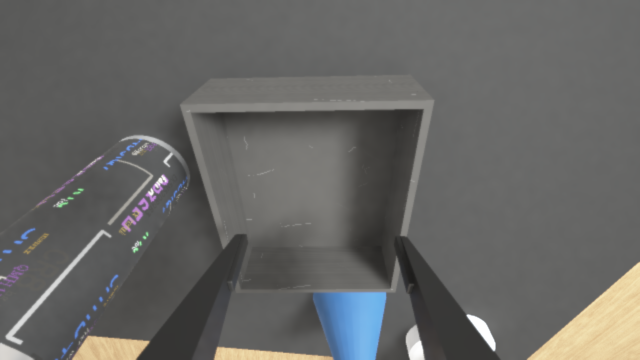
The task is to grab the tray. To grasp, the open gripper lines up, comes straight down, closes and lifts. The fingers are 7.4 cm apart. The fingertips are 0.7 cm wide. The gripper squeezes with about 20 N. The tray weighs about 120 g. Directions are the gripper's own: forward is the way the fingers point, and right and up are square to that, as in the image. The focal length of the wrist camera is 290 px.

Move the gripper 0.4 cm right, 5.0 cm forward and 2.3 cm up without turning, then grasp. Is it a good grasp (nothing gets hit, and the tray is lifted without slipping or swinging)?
No.
